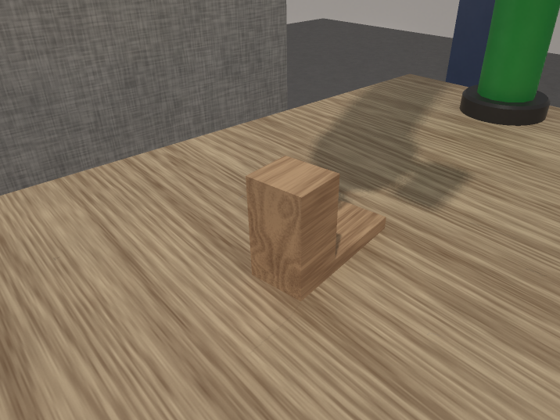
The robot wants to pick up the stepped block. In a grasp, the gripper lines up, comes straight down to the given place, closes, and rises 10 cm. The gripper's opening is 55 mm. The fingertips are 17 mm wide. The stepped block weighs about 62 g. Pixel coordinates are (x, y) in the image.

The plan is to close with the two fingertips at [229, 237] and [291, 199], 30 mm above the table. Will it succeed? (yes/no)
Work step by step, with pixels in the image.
Way in: clear.
The fingers overlap it by 37 mm from their tips.
Width at the pads: 32 mm
Once gripped, the pads press on it head-on.
Weight: about 62 g
Center of mass: [303, 228], 21 mm horizontally from the middle of where it's gripped
The pads can hold that.
Answer: yes
